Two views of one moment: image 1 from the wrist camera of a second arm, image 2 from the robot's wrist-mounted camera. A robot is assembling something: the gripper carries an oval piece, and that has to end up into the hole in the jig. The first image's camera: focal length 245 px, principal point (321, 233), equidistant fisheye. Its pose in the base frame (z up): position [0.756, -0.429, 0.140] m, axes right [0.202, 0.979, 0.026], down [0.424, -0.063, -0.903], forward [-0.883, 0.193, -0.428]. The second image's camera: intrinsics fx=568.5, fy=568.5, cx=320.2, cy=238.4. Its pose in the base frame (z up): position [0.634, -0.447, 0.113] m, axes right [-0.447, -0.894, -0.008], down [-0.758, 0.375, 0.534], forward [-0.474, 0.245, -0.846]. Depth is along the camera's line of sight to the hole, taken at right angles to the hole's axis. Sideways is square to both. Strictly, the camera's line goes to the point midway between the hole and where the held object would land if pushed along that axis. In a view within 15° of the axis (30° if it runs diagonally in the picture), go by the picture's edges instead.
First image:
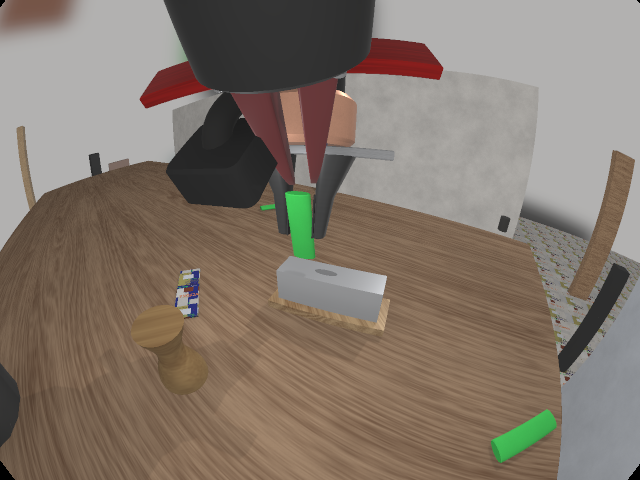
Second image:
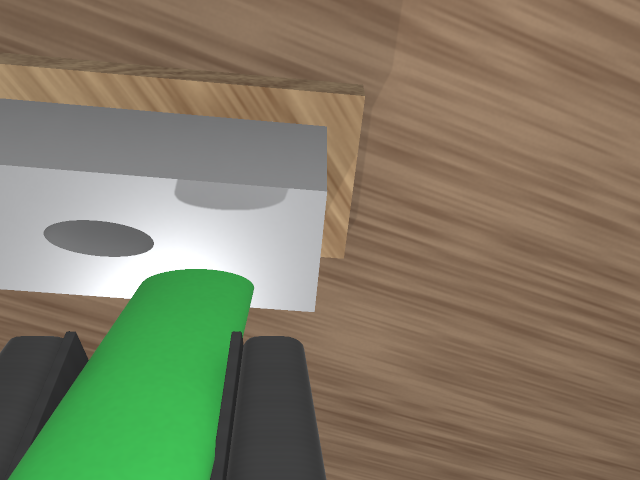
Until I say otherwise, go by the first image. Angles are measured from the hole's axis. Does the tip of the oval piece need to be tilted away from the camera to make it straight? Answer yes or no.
no

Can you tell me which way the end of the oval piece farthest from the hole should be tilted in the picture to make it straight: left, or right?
Right

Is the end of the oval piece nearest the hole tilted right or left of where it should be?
right

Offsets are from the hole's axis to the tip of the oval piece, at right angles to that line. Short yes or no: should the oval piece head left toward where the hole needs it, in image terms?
No

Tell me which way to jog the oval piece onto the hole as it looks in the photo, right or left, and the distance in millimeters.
Right, 16.5 millimeters

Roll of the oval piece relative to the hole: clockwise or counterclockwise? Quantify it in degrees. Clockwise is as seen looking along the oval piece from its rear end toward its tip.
Counterclockwise, 5°

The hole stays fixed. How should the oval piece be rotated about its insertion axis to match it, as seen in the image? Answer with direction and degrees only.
clockwise 5 degrees

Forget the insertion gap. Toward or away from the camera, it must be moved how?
Toward the camera
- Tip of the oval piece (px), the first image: (304, 256)
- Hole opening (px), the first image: (326, 272)
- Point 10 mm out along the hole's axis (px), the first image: (326, 261)
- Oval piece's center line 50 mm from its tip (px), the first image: (298, 198)
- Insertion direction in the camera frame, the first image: [-0.03, 0.90, 0.43]
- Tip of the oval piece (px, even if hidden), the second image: (197, 286)
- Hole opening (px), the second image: (99, 238)
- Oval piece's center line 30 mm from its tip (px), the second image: (140, 412)
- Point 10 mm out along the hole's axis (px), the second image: (76, 274)
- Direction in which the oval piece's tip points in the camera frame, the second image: [-0.01, -0.35, 0.94]
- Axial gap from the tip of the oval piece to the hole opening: 9.8 mm
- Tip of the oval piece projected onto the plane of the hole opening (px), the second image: (209, 250)
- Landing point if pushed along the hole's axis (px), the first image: (304, 267)
